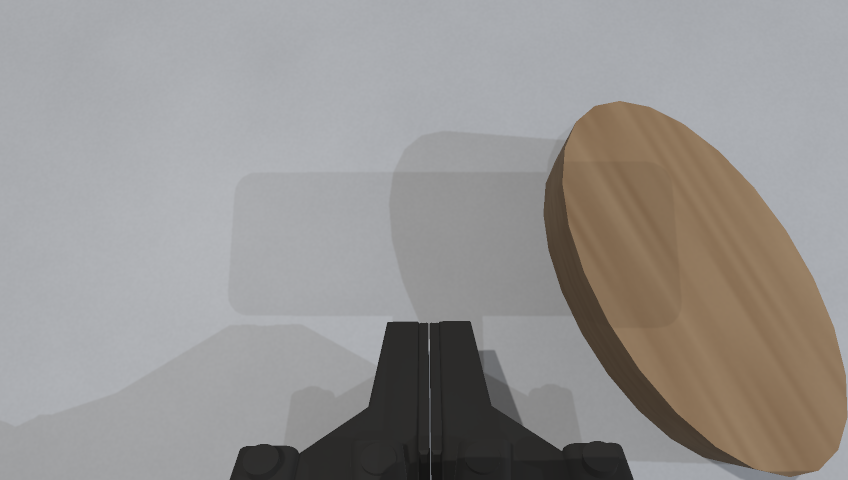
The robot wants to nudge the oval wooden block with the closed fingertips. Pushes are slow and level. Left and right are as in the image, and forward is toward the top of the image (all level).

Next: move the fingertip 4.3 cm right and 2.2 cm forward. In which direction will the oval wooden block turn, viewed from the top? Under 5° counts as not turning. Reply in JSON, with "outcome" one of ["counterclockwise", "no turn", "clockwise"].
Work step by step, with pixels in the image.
The push goes from (429, 360) to (662, 237).
In the image, it goes mostly right.
The center of mass is at (677, 285). Projected to the push's height, it's at (682, 282).
The push's line passes above the center of mass.
Pushing right, above the center of mass, turns it clockwise.
Answer: {"outcome": "clockwise"}

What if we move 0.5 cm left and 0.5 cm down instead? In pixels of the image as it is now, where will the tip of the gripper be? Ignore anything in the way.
(400, 361)

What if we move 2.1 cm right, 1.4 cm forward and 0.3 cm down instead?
(544, 282)

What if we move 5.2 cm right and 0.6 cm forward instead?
(721, 327)

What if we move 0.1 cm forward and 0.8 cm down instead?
(429, 357)
